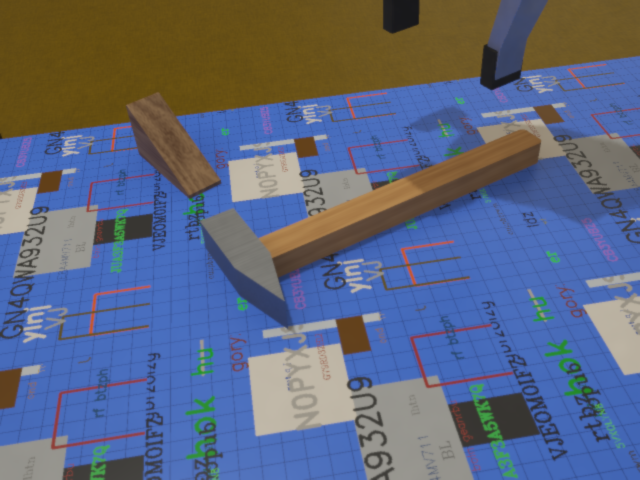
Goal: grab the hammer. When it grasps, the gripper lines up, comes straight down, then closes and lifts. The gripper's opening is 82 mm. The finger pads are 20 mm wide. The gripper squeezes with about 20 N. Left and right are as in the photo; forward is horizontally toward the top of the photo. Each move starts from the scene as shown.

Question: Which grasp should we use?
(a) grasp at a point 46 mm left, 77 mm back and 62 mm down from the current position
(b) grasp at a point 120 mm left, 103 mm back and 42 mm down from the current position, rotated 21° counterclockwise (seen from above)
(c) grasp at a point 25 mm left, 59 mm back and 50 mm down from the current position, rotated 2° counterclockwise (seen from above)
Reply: (a)
